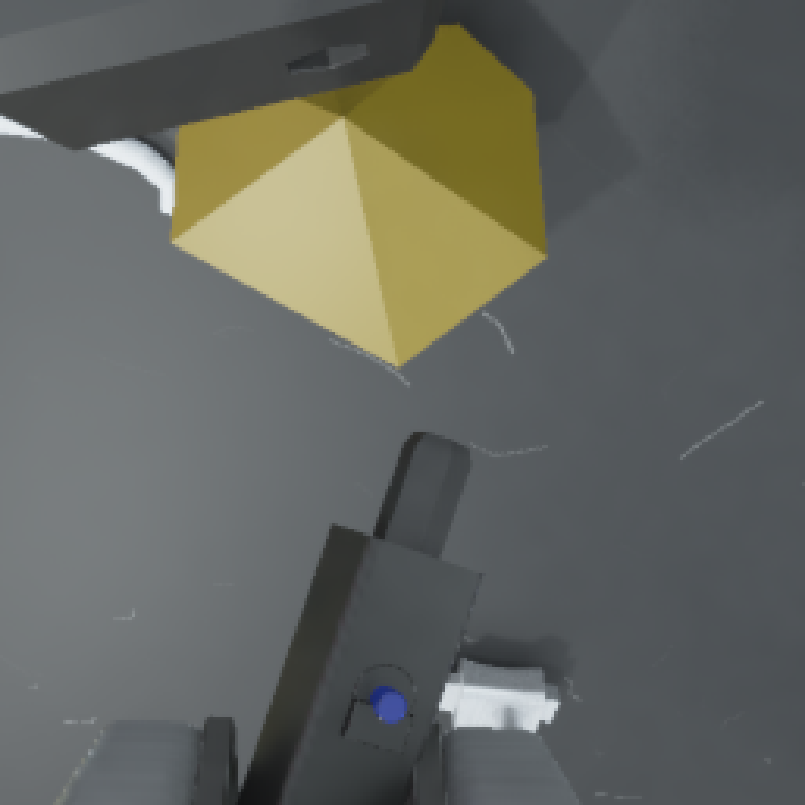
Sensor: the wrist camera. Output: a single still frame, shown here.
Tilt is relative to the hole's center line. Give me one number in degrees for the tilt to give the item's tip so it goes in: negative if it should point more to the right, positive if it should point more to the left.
+29.4°
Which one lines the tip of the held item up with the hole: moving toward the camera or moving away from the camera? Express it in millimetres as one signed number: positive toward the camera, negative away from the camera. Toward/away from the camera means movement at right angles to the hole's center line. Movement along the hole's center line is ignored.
6.7
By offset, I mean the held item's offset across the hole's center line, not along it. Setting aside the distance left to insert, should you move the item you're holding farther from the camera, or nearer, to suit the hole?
Nearer
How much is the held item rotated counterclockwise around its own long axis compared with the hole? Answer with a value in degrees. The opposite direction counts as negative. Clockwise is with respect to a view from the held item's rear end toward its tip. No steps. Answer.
-19.6
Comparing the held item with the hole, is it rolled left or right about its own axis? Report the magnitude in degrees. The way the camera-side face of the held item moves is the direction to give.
right, 19.6°
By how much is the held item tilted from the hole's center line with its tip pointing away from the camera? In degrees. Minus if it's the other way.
15.7
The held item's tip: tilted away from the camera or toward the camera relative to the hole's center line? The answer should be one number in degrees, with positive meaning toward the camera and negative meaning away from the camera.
-15.7
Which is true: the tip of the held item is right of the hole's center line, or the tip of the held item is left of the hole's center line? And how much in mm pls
right, 2.4 mm
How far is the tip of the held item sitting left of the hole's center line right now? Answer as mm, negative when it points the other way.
-2.4
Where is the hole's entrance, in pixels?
(328,58)
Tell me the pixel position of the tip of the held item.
(442,439)
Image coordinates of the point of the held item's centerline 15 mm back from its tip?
(370,649)
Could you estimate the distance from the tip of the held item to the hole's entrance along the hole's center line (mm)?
23.7 mm
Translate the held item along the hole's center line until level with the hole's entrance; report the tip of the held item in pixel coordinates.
(372,72)
